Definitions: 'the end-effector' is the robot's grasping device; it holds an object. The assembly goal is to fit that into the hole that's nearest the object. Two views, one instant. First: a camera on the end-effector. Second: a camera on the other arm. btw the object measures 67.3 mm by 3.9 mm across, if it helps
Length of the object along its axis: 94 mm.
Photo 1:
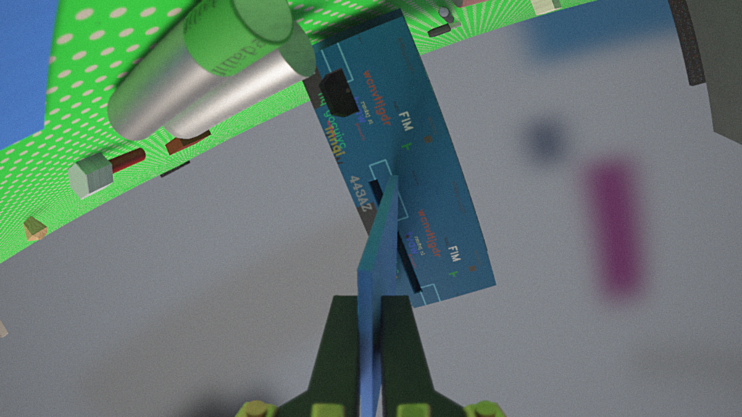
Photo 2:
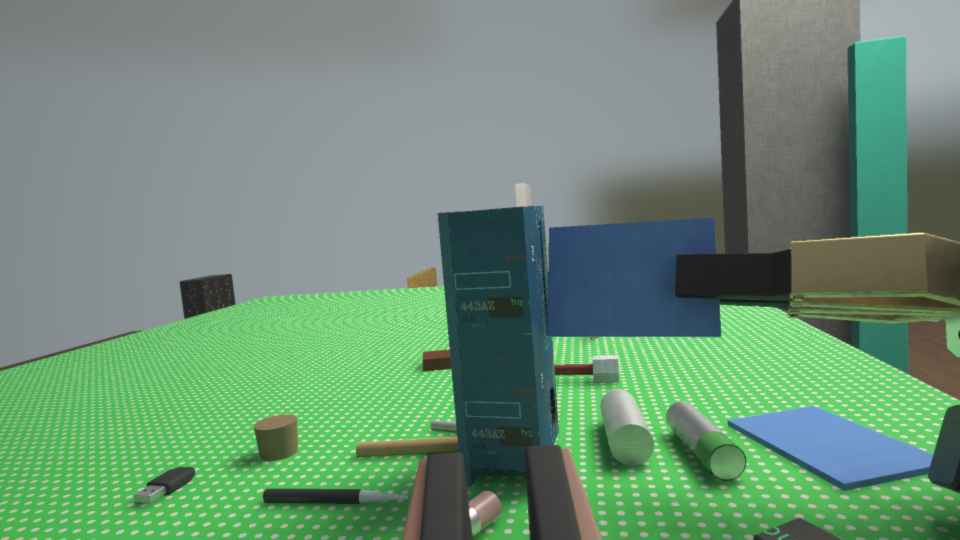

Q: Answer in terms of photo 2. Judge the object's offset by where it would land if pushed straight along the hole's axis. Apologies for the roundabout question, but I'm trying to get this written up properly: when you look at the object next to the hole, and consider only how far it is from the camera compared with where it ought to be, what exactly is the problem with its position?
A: It's too far from the camera
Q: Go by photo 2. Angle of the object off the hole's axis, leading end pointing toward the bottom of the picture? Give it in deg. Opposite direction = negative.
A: -1
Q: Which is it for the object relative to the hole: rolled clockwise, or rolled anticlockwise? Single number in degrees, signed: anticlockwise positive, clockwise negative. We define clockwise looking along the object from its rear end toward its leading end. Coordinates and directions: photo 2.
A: -22
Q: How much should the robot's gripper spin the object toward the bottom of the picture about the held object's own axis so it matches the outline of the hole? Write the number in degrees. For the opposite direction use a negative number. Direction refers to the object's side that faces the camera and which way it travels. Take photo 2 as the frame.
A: +22
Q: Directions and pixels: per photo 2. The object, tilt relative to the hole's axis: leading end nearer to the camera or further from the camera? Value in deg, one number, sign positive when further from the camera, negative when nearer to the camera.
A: +1
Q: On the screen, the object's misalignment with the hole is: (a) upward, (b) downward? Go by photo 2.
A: (b) downward
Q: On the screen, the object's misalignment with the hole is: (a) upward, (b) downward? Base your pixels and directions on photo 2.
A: (b) downward
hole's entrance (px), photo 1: [397, 239]
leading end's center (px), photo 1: [393, 238]
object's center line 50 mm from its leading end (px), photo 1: [382, 290]
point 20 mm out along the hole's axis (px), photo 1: [393, 257]
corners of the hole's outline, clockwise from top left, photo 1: [369, 181], [377, 179], [422, 290], [414, 292]
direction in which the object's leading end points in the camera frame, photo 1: [0.14, -0.34, 0.93]
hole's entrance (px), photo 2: [543, 278]
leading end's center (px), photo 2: [548, 281]
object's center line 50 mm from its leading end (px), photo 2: [634, 278]
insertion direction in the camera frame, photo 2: [-0.95, 0.05, 0.31]
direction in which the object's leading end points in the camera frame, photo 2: [-0.95, 0.04, 0.32]
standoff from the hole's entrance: 0.003 m
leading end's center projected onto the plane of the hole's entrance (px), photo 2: [544, 281]
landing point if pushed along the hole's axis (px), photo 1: [393, 236]
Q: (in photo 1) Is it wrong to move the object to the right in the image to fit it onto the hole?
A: No
